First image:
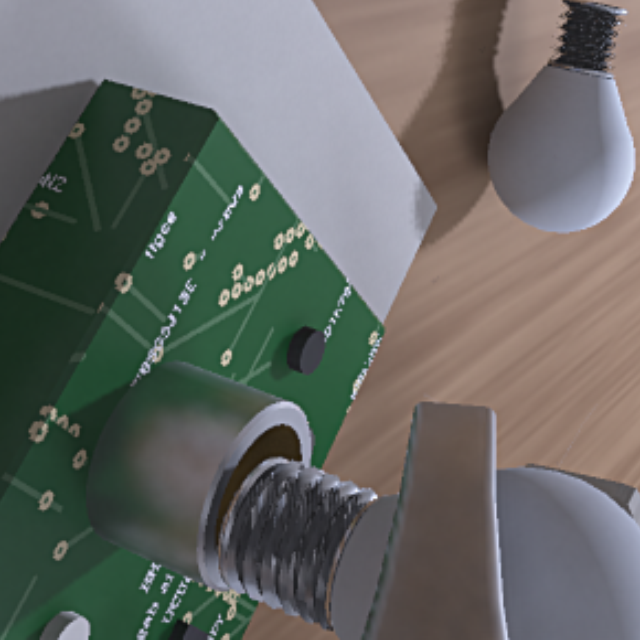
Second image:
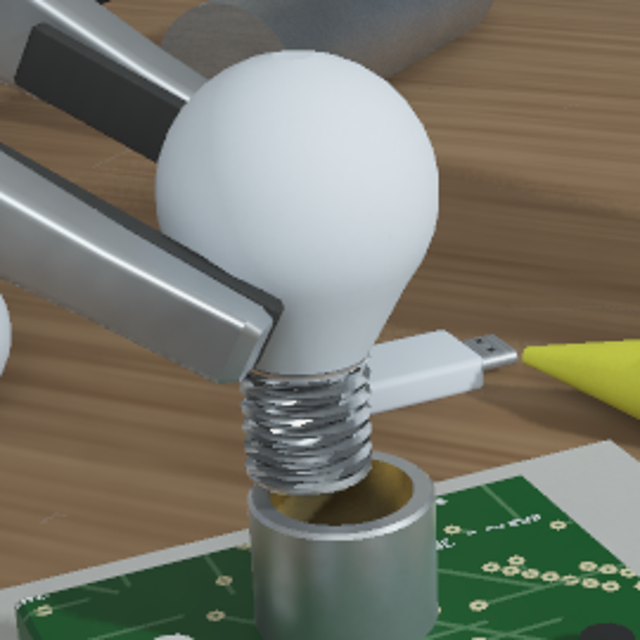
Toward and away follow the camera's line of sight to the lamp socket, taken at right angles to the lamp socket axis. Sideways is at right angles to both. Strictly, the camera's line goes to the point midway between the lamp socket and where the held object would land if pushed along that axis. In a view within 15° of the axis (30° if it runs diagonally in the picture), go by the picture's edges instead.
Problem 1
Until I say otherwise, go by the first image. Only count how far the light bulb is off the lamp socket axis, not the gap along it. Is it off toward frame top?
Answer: No
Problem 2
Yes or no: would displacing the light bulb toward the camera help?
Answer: No
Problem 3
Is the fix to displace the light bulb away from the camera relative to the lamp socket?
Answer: Yes
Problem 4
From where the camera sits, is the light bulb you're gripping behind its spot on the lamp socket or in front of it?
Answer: In front
